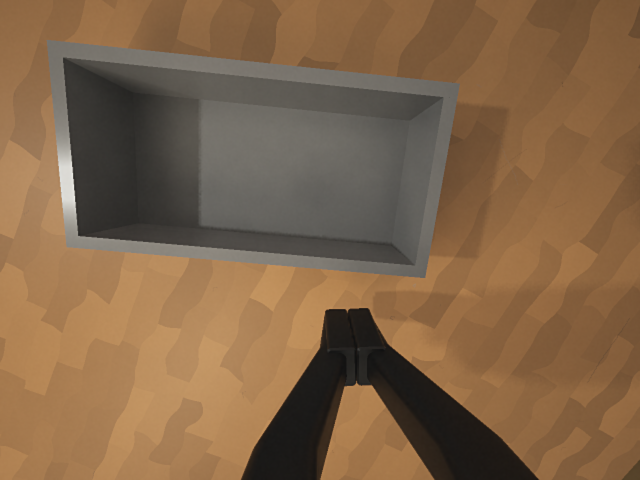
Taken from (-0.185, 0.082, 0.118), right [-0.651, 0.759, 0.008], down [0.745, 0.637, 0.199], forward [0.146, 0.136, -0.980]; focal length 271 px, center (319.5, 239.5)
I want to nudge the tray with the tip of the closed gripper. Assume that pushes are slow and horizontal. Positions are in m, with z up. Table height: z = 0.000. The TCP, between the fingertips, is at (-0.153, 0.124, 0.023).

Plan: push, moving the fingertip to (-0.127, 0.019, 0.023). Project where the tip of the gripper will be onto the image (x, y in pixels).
(69, 192)

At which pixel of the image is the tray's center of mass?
(265, 172)

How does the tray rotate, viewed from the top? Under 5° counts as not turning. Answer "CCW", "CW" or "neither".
CW
